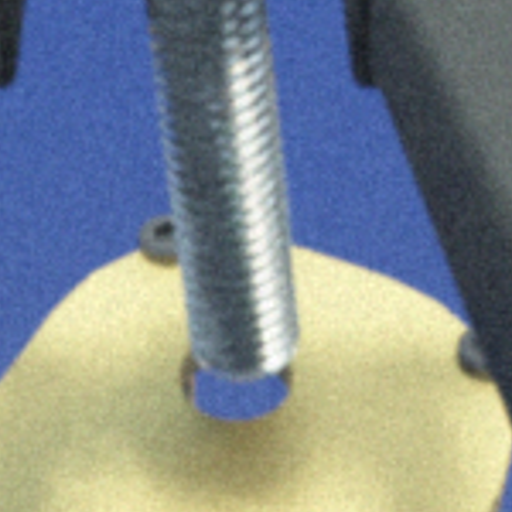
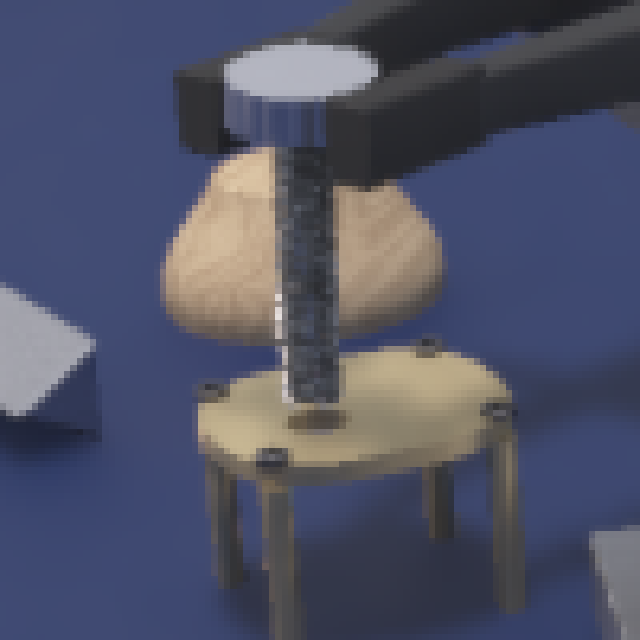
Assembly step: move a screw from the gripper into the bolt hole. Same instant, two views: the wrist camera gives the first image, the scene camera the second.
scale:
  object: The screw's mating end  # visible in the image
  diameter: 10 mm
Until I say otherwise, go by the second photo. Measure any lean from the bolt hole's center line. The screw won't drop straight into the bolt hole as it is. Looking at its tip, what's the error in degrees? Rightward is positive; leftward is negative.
-3°
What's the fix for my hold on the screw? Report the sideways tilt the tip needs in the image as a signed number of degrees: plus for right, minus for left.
3°
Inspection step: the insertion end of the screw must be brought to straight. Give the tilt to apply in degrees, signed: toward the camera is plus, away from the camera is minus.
5°
